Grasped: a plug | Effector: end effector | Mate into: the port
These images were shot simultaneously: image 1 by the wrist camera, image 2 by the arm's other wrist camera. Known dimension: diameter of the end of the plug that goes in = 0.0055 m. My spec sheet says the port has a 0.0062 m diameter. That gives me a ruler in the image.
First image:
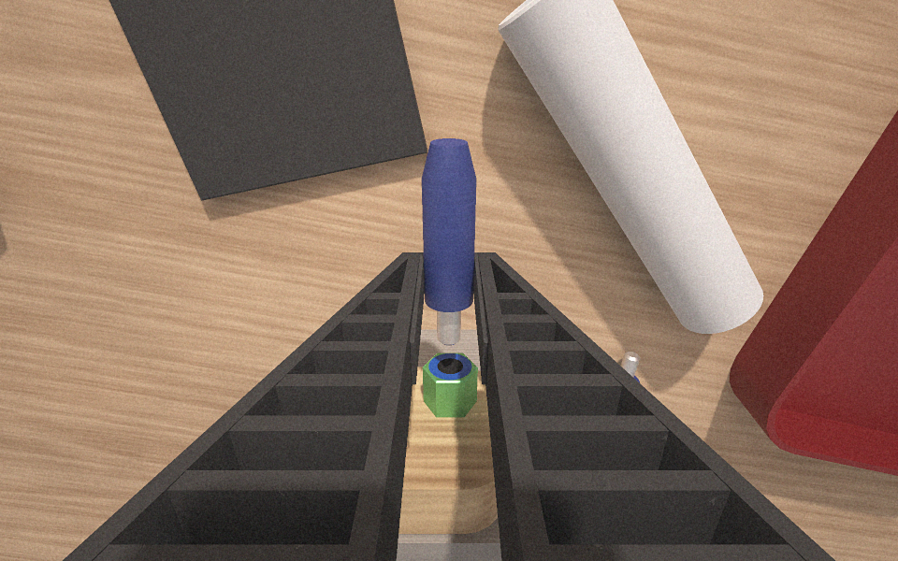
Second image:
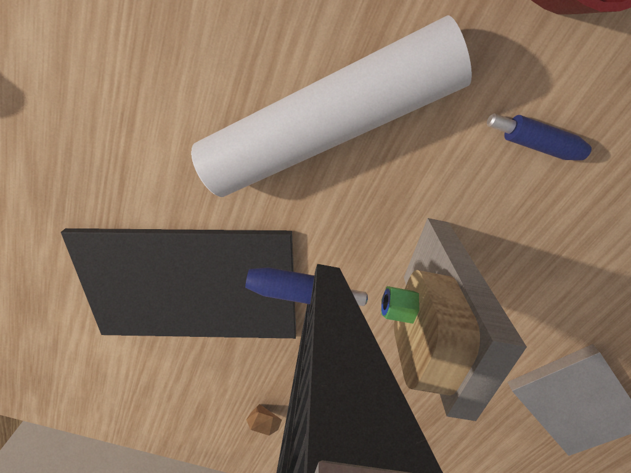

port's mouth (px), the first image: (450, 366)
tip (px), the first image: (448, 340)
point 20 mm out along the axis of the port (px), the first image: (450, 293)
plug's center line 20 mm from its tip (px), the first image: (448, 263)
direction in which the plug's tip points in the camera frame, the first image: [0.00, 0.89, 0.46]
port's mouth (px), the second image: (385, 301)
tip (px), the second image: (366, 299)
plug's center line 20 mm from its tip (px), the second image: (314, 290)
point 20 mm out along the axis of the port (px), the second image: (334, 292)
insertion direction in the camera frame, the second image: [0.98, 0.19, 0.07]
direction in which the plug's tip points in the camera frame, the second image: [0.98, 0.19, 0.08]
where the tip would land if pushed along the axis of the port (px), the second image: (385, 302)
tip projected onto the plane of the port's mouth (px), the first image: (448, 366)
